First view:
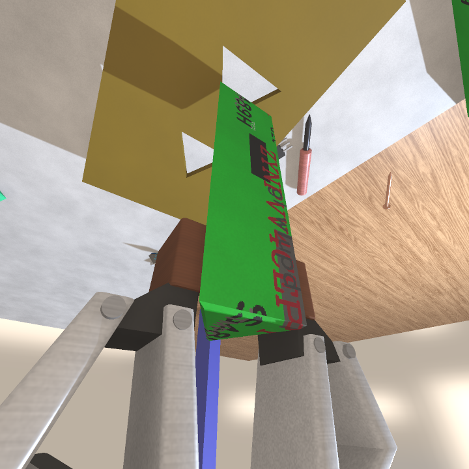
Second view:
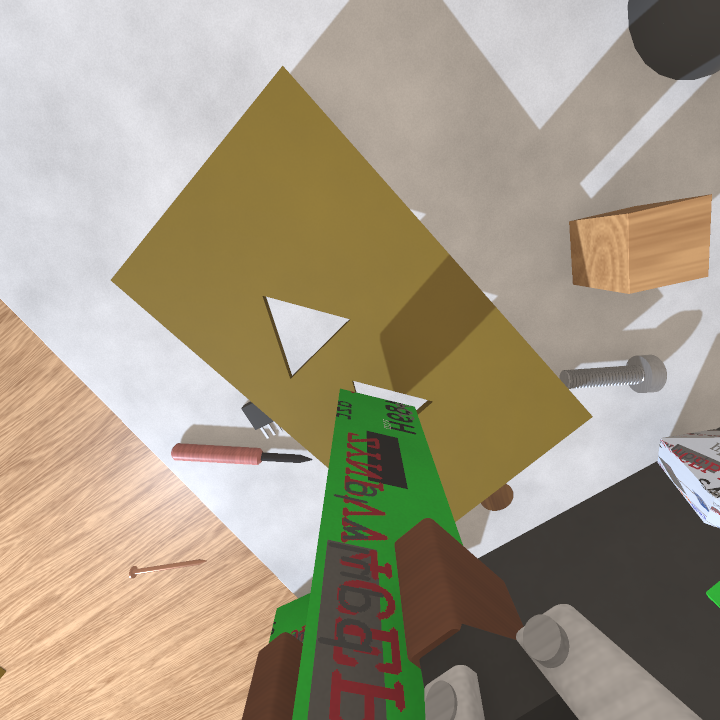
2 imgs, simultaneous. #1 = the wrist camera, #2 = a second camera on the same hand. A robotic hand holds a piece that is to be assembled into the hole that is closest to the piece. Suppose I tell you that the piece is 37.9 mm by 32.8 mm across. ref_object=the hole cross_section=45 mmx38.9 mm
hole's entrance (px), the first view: (242, 89)
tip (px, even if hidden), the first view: (237, 113)
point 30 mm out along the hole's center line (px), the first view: (242, 111)
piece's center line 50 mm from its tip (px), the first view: (237, 161)
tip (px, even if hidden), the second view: (371, 416)
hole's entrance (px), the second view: (386, 412)
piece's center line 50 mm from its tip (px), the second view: (375, 475)
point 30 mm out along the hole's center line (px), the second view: (390, 440)
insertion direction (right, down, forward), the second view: [0.00, -0.29, 0.96]
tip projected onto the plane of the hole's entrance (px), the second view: (370, 404)
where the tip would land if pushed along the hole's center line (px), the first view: (237, 103)
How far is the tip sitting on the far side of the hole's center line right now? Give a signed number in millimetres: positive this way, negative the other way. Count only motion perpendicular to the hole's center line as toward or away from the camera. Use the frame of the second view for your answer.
-5.7
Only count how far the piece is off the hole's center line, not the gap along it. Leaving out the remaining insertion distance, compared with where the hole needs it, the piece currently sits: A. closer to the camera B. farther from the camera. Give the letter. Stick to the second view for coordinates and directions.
A
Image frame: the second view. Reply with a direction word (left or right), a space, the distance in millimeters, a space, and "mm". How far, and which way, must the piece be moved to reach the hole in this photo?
right 7.6 mm
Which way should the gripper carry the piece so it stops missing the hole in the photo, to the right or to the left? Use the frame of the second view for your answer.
It should carry it to the right.
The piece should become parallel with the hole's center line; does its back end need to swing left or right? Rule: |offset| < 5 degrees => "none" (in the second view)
none
